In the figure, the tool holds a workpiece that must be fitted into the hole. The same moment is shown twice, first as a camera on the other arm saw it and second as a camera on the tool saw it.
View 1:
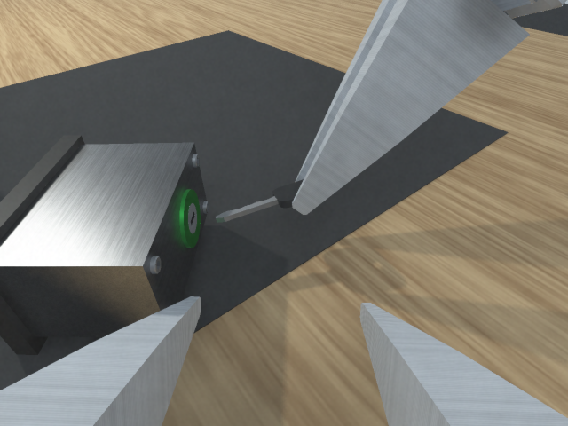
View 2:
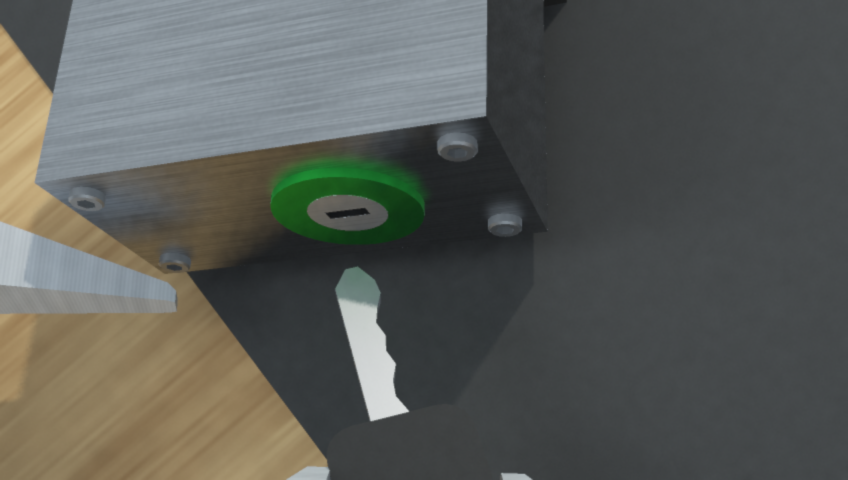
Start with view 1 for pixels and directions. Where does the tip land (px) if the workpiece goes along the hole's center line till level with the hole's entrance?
[193, 219]
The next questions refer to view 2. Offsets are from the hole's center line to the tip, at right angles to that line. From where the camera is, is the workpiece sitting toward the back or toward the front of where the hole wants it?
back
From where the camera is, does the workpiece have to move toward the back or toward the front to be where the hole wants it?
front
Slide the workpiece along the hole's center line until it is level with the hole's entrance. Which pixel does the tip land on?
[355, 216]
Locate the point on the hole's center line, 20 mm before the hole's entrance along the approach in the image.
[338, 338]
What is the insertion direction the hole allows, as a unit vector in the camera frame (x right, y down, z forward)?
[0.03, -0.91, 0.41]
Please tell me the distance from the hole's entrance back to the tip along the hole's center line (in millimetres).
9.1
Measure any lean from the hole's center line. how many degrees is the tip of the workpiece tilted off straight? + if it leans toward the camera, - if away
-14.9°
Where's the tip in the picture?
[352, 271]
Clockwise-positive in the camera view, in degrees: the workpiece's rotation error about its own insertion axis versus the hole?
19.6°
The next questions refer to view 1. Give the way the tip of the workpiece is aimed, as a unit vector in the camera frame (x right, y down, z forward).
[-0.94, 0.32, -0.14]
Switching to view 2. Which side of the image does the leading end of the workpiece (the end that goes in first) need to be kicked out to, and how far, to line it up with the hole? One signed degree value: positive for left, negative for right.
-15.7°
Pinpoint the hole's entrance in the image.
[347, 213]
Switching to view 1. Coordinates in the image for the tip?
[216, 219]
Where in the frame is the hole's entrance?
[192, 218]
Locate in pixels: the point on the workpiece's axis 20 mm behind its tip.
[263, 203]
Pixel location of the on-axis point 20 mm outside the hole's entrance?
[242, 218]
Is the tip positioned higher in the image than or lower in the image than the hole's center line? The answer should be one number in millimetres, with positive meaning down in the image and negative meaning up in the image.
0.5
